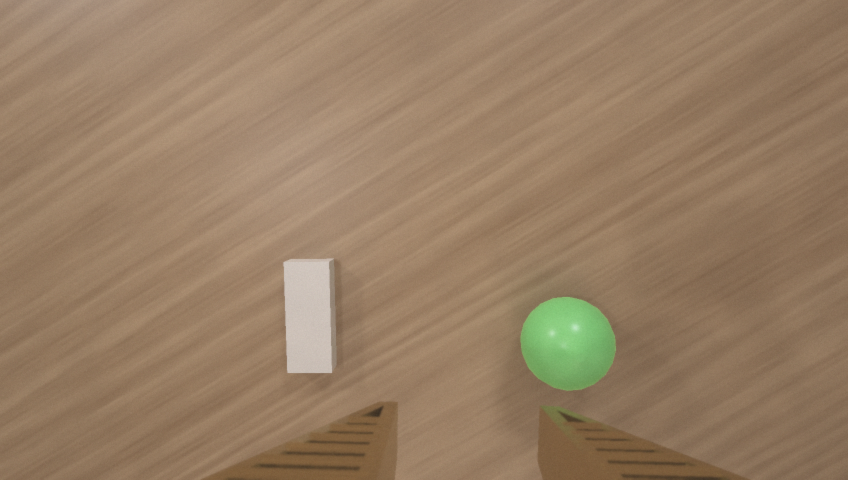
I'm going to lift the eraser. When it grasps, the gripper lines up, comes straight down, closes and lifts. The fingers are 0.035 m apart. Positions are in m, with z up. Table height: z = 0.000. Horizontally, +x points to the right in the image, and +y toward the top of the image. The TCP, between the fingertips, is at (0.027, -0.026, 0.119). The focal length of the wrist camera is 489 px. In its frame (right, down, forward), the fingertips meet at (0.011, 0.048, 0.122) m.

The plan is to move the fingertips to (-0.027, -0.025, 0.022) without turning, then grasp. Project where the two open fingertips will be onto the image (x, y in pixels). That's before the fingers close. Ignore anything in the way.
(293, 325) and (371, 327)

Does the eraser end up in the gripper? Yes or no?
No
